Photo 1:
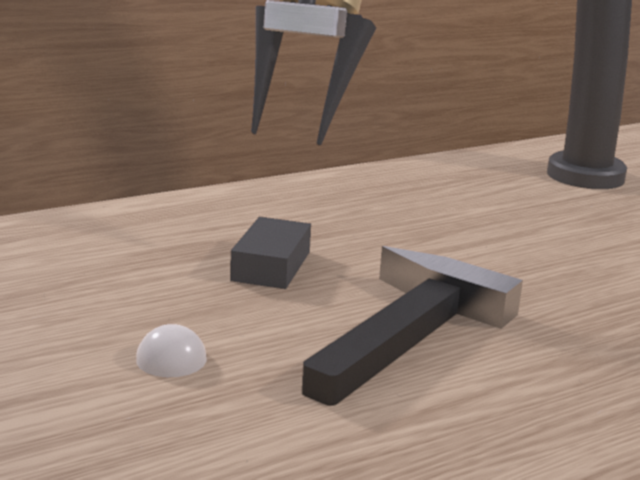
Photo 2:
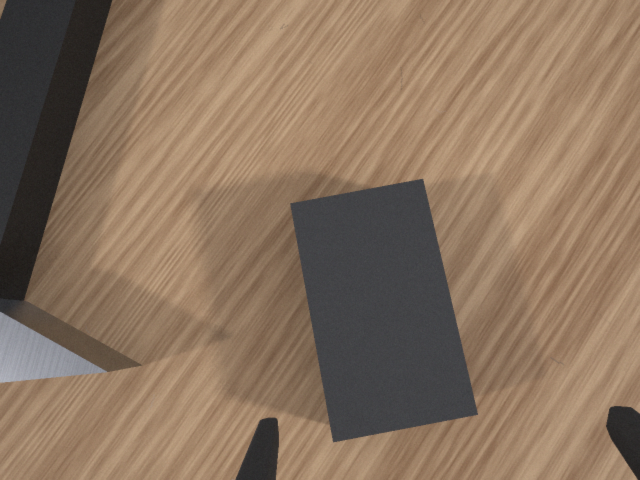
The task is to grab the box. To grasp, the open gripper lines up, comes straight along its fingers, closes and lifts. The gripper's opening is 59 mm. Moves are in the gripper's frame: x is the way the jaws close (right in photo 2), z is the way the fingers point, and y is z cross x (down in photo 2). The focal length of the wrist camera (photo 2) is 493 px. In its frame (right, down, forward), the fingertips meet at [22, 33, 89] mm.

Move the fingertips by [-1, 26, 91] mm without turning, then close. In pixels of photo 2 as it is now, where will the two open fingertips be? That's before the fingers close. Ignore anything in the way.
[300, 313] and [459, 307]

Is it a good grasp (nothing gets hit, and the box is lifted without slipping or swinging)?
Yes.
